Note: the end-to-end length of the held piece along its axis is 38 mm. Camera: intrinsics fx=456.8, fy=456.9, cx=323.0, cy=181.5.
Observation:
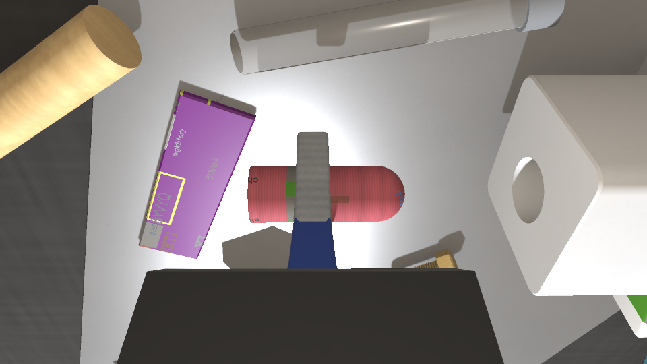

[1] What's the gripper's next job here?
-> It's lined up and straight, so slide it straight in.
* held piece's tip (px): (403, 193)
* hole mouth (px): (527, 190)
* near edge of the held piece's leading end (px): (404, 193)
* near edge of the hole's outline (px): (544, 189)
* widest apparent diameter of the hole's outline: 66 px
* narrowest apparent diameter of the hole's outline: 32 px
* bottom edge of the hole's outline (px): (527, 223)
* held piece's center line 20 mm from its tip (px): (324, 194)
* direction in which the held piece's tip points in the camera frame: [1.00, -0.01, 0.03]
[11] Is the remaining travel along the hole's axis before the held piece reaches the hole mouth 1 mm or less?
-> no
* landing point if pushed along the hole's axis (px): (525, 192)
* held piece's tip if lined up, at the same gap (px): (404, 190)
